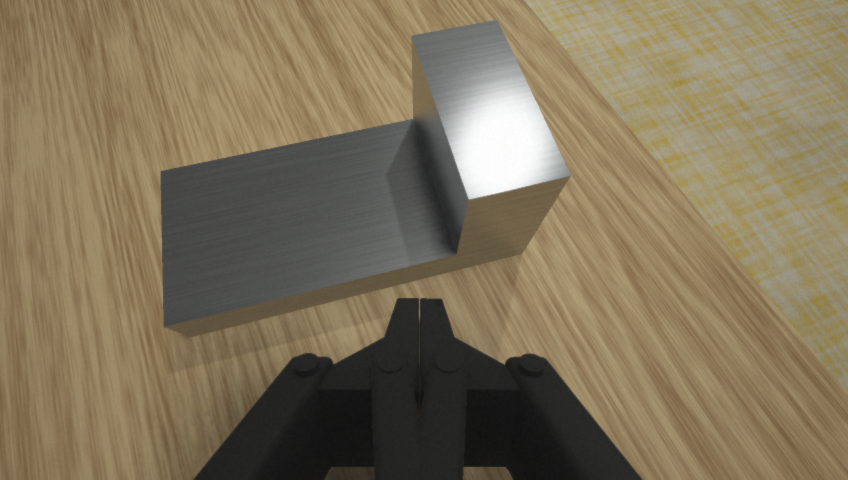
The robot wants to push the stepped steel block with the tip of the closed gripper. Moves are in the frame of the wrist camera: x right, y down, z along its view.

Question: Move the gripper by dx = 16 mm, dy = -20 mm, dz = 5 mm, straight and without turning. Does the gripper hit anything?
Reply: Yes.

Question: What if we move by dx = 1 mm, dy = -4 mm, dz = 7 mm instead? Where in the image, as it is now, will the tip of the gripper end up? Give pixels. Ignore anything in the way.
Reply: (425, 313)

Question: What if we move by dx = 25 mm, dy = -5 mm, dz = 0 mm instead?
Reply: (520, 312)

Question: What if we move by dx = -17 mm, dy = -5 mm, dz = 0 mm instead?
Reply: (349, 312)

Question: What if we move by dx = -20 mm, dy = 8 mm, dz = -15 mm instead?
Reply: (325, 387)

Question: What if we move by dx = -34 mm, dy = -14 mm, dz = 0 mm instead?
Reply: (282, 275)
